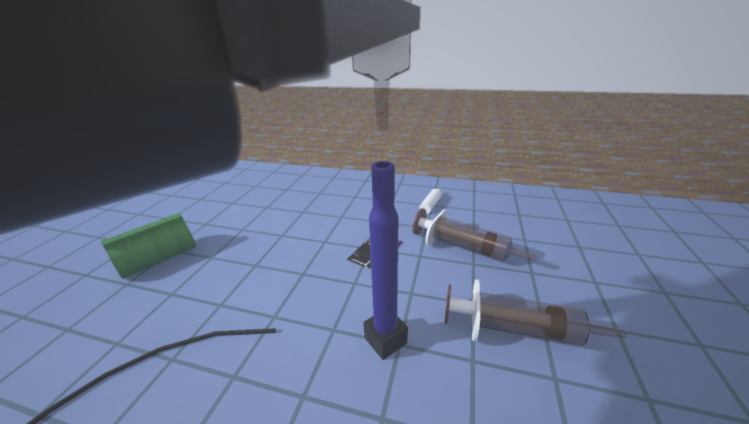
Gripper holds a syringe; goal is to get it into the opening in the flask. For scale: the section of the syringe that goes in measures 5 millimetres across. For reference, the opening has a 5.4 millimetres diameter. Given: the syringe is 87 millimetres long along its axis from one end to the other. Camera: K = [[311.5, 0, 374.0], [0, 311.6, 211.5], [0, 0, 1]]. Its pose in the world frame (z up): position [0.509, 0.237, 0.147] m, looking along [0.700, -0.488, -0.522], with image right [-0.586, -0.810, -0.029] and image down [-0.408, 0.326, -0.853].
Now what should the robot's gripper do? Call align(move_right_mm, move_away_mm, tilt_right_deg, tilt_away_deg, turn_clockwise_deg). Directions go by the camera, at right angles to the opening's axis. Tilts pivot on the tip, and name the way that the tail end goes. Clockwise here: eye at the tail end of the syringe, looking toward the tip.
align(-0.1, -0.1, 0, 0, 0)

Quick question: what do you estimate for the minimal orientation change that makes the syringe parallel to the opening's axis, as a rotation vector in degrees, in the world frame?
[0, 0, 0]

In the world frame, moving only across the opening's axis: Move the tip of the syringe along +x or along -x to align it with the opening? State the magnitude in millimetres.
0.0 mm
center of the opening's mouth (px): [382, 164]
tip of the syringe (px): [382, 129]
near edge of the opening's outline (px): [382, 167]
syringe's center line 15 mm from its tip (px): [381, 83]
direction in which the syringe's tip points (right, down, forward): [0.03, 0.85, 0.52]
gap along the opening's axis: 13.3 mm
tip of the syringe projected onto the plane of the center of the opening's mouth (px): [383, 164]
